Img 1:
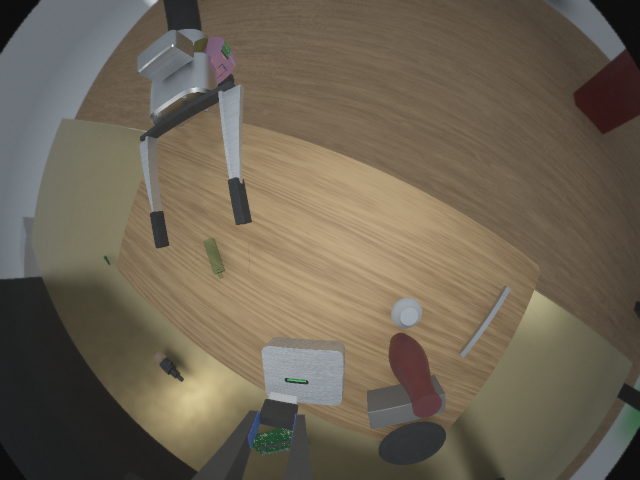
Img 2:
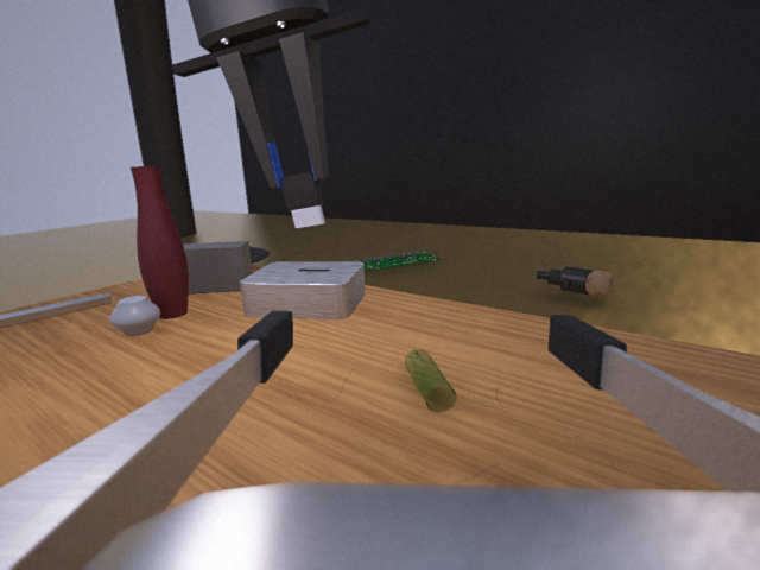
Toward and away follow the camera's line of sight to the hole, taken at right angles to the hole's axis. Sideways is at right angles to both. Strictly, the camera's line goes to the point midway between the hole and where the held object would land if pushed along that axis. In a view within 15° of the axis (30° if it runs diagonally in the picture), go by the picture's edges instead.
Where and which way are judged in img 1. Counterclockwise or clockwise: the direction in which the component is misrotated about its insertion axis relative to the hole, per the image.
clockwise
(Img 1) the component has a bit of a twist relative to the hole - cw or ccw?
cw
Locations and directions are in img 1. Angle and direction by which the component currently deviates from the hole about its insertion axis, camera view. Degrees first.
10° clockwise
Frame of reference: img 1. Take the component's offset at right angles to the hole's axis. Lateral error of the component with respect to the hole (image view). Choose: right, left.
Left
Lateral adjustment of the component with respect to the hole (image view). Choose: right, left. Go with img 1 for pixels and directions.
Right
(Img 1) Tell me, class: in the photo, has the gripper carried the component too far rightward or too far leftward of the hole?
It has carried it too far leftward.
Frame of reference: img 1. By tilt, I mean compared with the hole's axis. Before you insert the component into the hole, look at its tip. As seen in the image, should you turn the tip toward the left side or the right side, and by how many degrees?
The right side, 8 degrees
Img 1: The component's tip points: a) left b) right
a
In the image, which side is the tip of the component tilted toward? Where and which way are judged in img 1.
Left
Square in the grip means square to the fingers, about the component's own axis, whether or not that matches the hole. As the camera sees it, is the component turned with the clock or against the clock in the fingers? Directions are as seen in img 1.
with
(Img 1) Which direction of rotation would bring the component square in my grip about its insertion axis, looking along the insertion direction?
Counterclockwise
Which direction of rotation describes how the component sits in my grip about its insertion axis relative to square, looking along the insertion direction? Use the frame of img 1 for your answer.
Clockwise
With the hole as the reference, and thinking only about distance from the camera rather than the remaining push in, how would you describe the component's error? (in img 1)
Closer to the camera than the target
